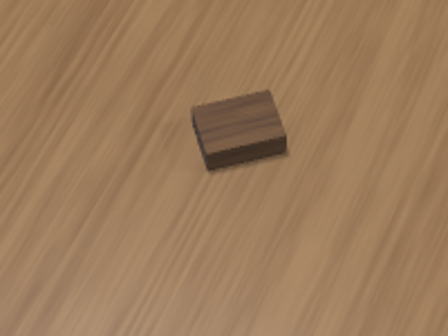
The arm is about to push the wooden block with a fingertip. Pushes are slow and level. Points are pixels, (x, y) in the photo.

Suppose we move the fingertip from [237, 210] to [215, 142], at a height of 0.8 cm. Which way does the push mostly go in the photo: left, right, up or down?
up

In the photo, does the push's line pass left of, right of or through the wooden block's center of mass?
Left of it

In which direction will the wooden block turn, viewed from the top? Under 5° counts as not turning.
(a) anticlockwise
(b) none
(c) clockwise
c
